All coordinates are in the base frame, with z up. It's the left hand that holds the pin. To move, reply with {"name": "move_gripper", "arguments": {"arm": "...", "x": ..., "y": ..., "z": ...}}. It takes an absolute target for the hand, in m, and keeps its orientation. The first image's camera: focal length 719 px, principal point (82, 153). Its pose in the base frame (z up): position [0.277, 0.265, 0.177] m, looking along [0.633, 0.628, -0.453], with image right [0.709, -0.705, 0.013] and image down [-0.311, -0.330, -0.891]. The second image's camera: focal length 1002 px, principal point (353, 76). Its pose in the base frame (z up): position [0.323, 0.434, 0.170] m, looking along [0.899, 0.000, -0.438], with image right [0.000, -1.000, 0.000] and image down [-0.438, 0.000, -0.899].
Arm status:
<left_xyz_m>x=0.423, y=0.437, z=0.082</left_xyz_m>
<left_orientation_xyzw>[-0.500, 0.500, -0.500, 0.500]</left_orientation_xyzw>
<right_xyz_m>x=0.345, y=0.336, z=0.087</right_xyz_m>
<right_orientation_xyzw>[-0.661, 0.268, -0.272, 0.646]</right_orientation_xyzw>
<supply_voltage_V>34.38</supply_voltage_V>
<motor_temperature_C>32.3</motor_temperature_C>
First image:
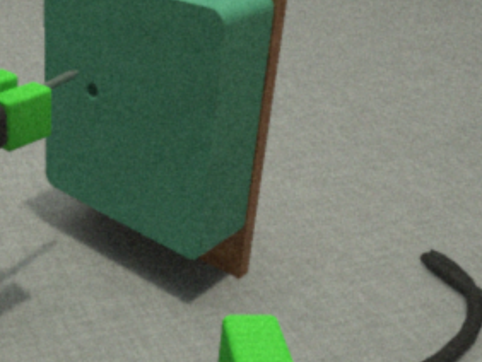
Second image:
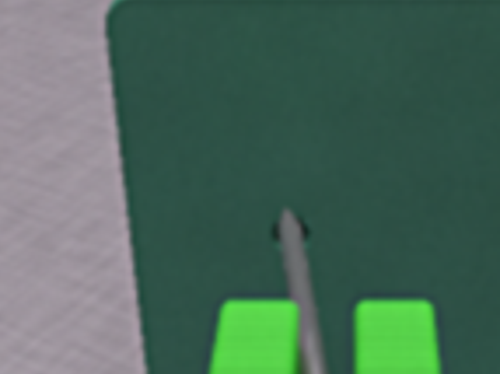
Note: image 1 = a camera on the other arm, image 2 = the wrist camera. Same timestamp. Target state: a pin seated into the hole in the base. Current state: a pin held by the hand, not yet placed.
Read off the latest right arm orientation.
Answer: [-0.661, 0.268, -0.272, 0.646]

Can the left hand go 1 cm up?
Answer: {"name": "move_gripper", "arguments": {"arm": "left", "x": 0.423, "y": 0.437, "z": 0.092}}

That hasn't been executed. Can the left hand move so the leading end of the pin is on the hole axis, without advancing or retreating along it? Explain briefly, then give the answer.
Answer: Now at x=0.423, y=0.437, z=0.082
Move by x=0.000, y=0.000, z=-0.009
x: 0.423 + 0.000 = 0.423
y: 0.437 + 0.000 = 0.437
z: 0.082 - 0.009 = 0.073
=> {"name": "move_gripper", "arguments": {"arm": "left", "x": 0.423, "y": 0.437, "z": 0.073}}
